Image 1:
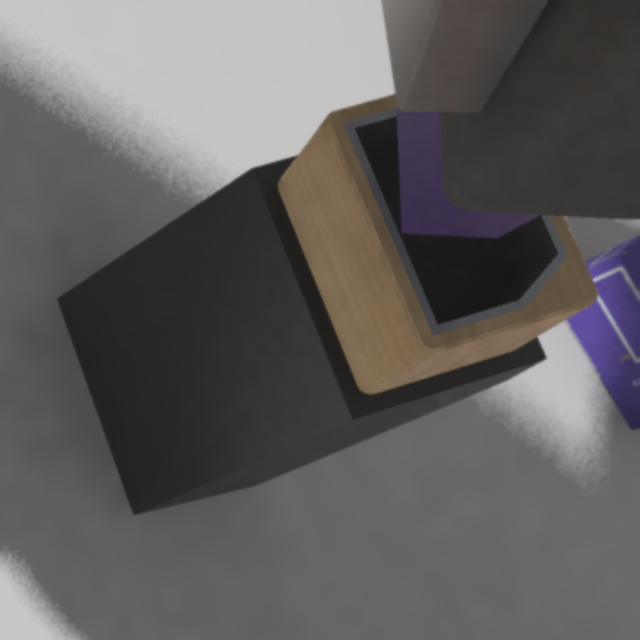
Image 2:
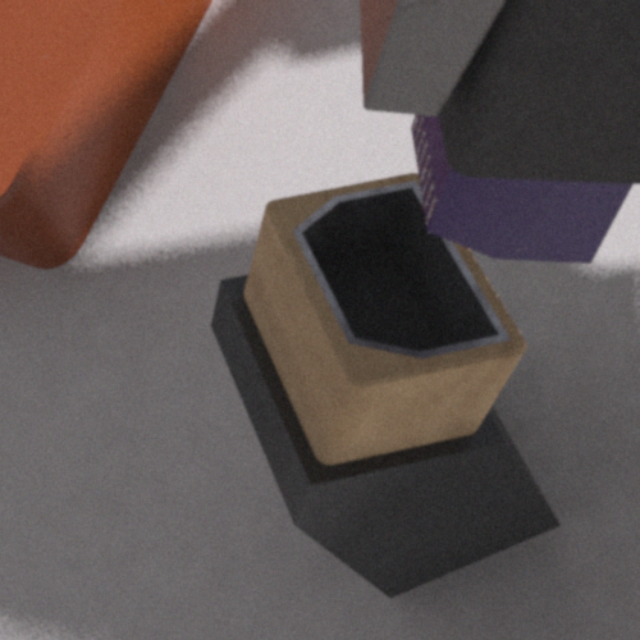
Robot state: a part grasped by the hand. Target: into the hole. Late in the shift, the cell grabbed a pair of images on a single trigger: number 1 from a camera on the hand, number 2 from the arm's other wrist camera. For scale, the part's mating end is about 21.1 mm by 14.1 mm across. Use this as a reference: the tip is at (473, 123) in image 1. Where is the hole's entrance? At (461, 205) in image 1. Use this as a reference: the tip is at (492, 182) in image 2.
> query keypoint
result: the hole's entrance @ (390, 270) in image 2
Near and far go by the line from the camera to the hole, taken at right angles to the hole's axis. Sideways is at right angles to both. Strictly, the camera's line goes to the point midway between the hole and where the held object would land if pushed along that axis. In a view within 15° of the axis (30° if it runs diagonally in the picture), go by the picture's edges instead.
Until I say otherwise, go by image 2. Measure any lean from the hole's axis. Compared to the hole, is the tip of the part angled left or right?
Right.

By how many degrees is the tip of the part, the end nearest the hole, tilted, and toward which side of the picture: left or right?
2° to the right

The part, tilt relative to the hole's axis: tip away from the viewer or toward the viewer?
toward

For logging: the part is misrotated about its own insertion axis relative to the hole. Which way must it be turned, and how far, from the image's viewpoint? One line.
counterclockwise 19 degrees

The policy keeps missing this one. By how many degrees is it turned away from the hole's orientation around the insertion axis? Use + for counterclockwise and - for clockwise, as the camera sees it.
-19°
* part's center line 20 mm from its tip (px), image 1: (600, 18)
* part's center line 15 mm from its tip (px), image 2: (543, 56)
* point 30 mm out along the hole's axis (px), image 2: (477, 55)
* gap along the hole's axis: 15.5 mm
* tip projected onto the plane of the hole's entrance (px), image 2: (445, 281)
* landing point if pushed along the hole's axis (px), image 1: (404, 192)

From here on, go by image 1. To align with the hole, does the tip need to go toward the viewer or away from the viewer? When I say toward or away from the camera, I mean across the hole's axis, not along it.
away

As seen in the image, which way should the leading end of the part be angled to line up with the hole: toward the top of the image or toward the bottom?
bottom
